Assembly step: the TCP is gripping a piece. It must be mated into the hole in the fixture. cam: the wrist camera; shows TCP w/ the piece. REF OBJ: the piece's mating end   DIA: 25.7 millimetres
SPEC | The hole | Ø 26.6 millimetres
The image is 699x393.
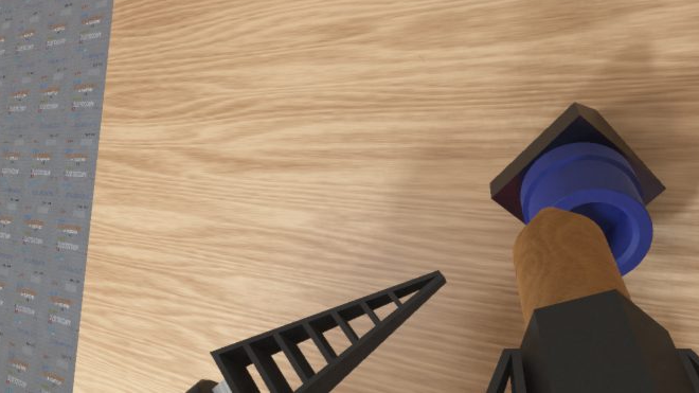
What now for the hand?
Move the piece 11 mm right and 23 mm farther from the camera. Then push it straight in.
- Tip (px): [549, 218]
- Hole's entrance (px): [593, 239]
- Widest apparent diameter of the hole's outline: 81 px
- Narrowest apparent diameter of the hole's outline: 65 px
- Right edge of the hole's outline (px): [633, 228]
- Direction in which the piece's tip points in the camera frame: [-0.03, -0.42, 0.91]
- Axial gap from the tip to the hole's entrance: 15 mm
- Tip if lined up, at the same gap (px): [603, 268]
